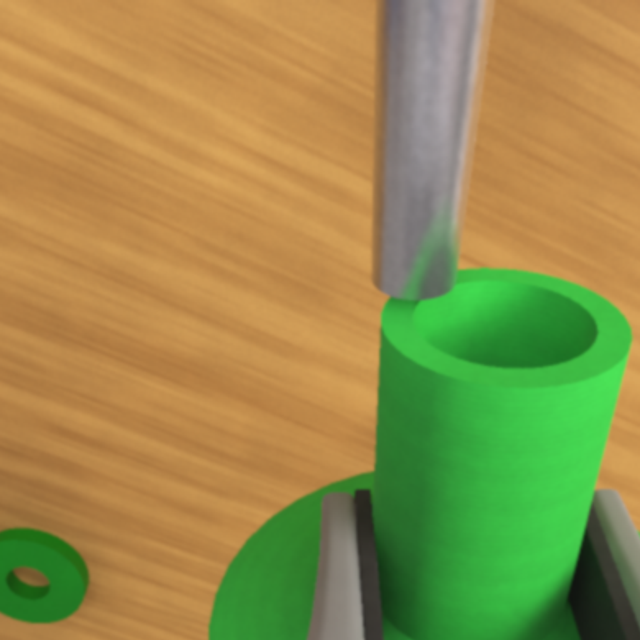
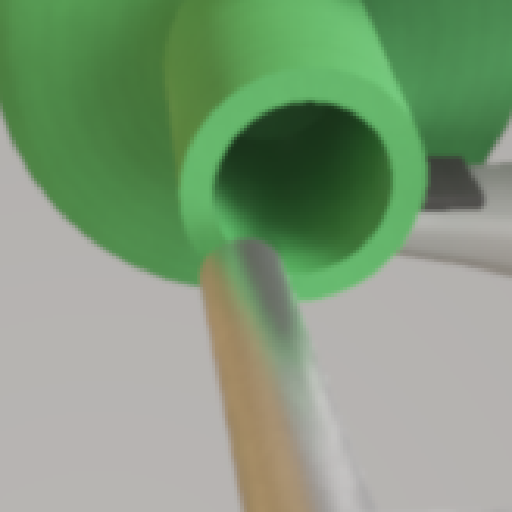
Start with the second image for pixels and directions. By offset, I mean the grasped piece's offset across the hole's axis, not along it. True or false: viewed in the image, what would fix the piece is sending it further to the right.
True

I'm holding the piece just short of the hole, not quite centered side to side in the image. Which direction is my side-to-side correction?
Rightward.

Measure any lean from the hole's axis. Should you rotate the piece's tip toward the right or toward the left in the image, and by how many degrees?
Toward the right, 3°

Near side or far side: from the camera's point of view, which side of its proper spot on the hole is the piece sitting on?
Far side
